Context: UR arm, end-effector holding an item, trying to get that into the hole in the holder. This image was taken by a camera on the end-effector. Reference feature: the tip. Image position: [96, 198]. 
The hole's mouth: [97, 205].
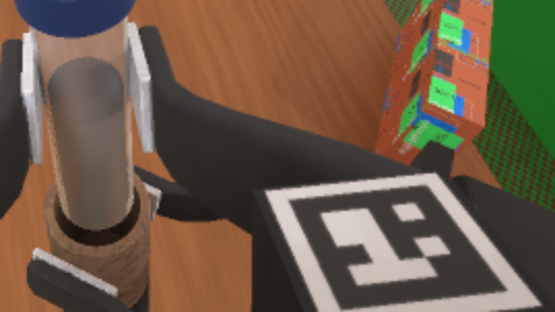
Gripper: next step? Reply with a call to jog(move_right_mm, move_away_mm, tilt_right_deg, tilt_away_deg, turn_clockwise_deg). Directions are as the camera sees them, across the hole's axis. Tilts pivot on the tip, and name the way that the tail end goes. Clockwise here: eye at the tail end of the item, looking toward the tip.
jog(-0.1, 1.2, 0, 0, 0)
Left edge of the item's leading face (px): [64, 201]
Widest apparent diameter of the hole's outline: 87 px
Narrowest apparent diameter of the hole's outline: 79 px
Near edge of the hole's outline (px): [100, 246]
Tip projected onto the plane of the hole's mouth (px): [98, 211]
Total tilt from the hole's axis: 0°
